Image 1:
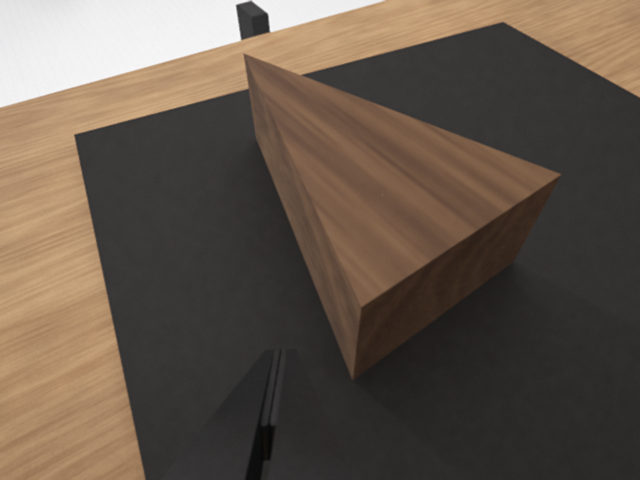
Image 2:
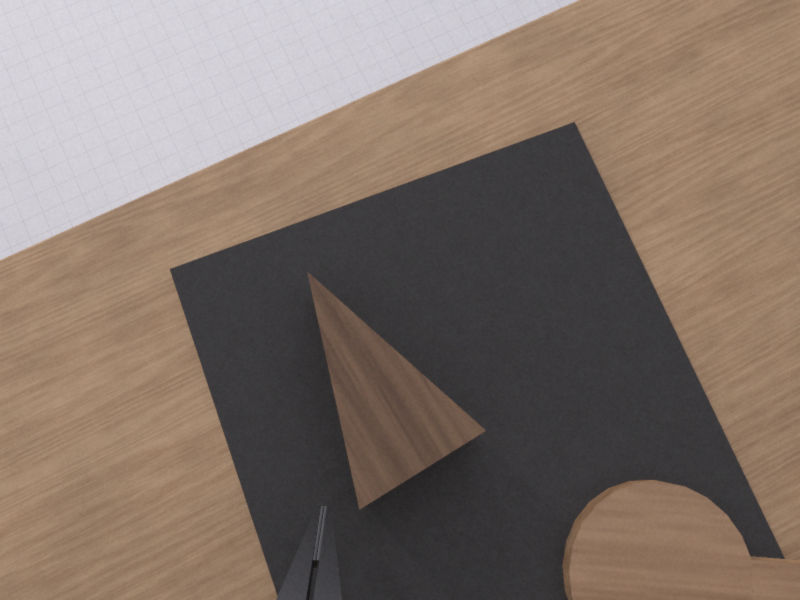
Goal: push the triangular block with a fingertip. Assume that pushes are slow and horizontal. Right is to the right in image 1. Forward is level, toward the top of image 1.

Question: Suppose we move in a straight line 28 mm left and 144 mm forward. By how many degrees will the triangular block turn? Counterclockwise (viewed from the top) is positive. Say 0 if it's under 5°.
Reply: 0

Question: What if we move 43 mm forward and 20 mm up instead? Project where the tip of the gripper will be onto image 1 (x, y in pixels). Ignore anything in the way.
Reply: (285, 191)

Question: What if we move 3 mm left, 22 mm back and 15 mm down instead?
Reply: (271, 472)

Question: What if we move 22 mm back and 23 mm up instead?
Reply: (265, 423)

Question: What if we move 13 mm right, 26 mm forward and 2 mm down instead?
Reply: (332, 281)

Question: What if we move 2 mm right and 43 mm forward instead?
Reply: (297, 236)

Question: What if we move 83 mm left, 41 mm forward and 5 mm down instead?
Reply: (37, 251)

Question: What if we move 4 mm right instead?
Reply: (296, 361)

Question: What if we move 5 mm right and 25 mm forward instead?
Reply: (302, 280)
